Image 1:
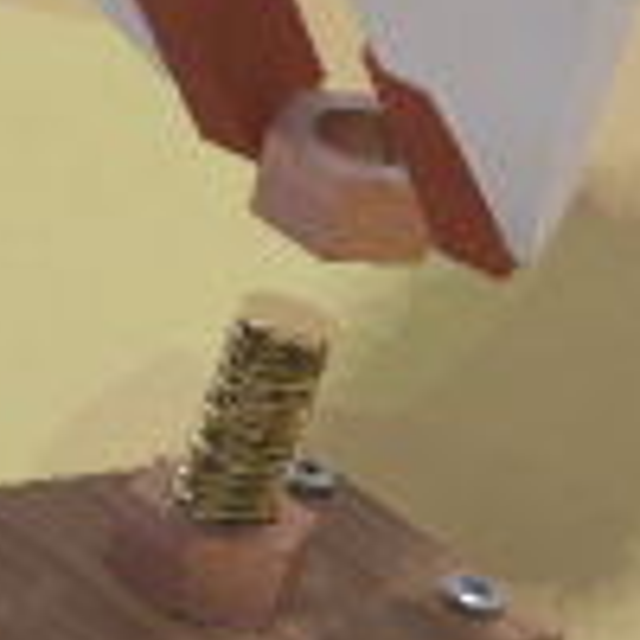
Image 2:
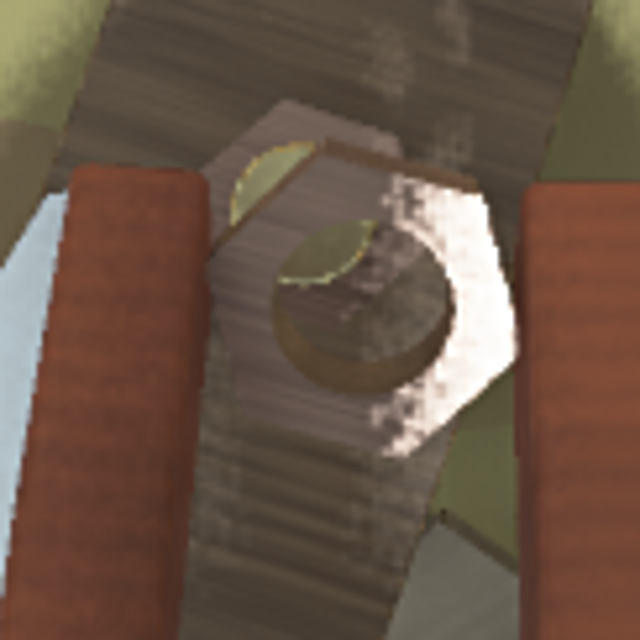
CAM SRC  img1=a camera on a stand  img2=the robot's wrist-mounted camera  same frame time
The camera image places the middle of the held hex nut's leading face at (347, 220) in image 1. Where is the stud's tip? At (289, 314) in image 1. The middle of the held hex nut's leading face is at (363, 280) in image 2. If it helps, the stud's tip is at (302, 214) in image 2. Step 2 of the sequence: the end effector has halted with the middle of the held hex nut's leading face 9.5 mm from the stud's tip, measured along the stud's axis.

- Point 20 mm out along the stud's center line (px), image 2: (290, 212)

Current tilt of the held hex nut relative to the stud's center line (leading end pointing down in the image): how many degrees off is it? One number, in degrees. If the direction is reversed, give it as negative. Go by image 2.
-9
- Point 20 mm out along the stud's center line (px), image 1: (375, 61)
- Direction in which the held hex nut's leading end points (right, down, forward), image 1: [-0.27, 0.91, 0.31]

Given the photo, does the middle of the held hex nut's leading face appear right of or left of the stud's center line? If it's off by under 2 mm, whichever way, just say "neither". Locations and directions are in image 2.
Right

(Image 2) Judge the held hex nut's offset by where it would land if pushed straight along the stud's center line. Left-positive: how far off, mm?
-3.2 mm
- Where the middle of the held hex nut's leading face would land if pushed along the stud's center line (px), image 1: (305, 341)

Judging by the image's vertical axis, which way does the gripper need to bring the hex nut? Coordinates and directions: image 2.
Up

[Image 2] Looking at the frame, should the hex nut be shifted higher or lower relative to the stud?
Higher
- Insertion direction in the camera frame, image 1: [-0.33, 0.93, 0.16]
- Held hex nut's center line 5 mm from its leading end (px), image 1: (363, 158)
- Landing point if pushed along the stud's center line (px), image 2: (362, 275)
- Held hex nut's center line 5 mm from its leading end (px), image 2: (362, 301)

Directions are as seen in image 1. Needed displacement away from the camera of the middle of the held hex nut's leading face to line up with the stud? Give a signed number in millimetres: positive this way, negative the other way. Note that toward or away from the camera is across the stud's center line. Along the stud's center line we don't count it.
+4.2
